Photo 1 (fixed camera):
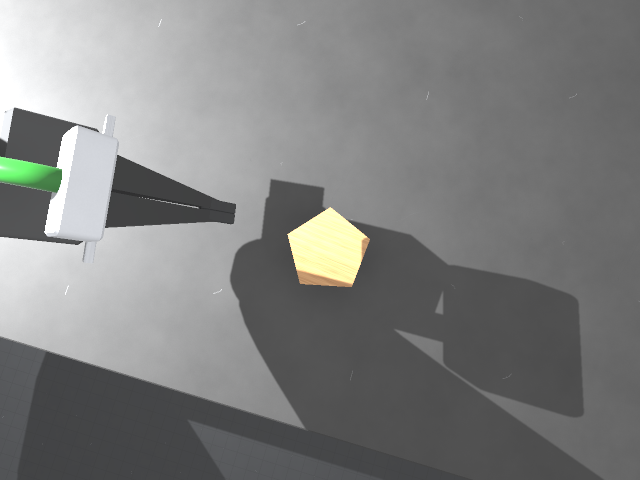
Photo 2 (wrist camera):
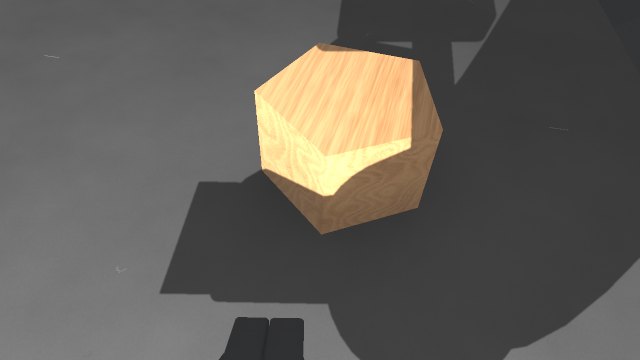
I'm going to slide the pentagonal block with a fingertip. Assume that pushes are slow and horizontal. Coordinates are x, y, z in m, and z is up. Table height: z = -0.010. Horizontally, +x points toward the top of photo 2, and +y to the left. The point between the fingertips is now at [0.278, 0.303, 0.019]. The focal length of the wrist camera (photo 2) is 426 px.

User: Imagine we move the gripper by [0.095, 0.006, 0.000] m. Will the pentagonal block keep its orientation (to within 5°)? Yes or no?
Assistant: No

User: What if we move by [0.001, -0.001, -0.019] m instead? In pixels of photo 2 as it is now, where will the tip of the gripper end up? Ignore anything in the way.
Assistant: [276, 352]

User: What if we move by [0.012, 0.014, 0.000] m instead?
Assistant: [223, 290]

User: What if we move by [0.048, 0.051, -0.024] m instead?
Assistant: [151, 233]
